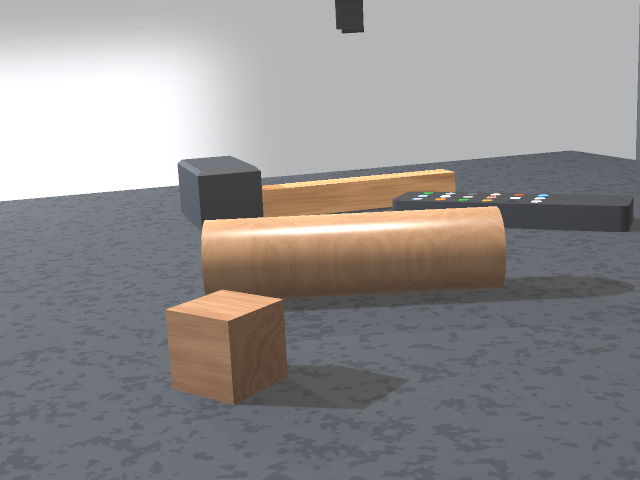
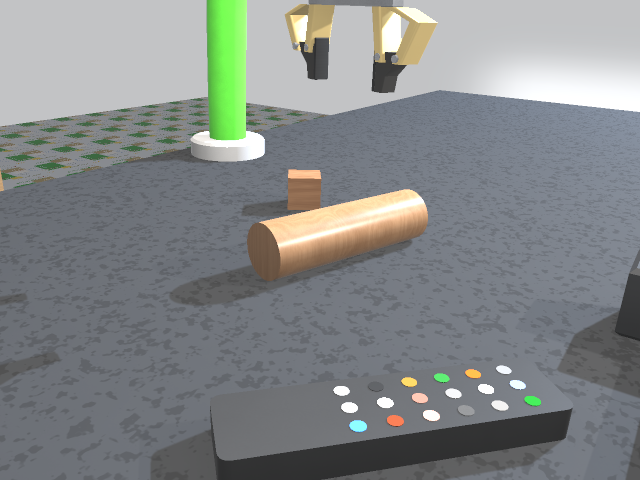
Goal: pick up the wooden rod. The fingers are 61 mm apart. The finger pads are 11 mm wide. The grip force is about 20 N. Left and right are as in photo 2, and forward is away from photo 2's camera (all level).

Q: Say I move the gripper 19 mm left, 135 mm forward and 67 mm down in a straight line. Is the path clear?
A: Yes.
